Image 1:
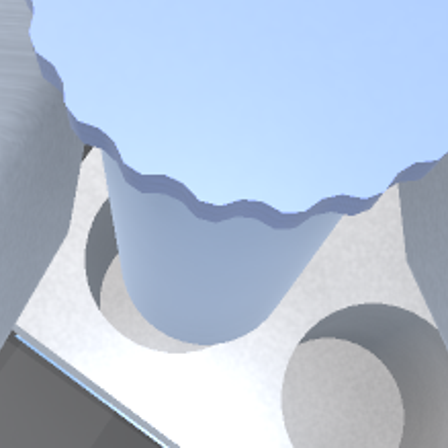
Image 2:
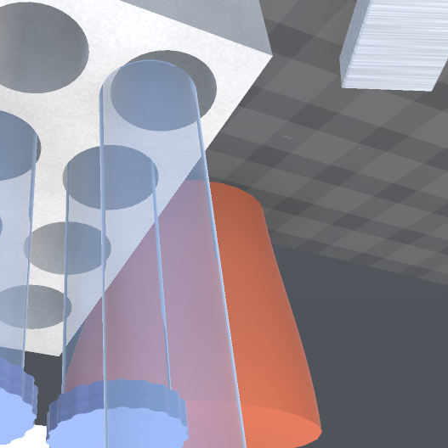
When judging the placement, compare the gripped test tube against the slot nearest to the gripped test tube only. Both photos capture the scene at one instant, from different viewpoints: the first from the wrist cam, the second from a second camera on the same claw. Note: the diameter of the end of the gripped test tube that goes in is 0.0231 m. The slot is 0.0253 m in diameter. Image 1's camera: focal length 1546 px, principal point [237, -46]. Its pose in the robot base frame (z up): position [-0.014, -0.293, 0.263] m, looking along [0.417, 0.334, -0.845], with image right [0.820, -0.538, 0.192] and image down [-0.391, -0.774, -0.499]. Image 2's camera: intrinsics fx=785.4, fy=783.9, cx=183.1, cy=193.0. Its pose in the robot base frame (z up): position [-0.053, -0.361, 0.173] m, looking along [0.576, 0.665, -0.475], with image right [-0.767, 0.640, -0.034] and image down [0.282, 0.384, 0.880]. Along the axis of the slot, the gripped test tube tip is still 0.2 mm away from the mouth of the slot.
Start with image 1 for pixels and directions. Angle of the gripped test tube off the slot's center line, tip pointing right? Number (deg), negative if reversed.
0
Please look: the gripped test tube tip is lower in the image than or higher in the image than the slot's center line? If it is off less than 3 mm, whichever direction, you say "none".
none
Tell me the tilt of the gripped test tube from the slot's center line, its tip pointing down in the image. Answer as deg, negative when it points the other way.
0
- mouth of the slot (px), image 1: [177, 257]
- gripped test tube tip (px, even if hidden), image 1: [205, 258]
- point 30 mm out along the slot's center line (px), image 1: [181, 223]
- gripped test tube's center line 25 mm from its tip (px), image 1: [212, 230]
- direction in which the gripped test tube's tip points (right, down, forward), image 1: [-0.05, 0.32, 0.95]
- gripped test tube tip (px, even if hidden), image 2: [147, 95]
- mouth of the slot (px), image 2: [163, 92]
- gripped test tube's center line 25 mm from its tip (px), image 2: [153, 172]
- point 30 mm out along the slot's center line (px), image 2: [173, 186]
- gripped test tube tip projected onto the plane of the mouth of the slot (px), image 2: [147, 95]
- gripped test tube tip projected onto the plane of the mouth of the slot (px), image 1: [205, 258]
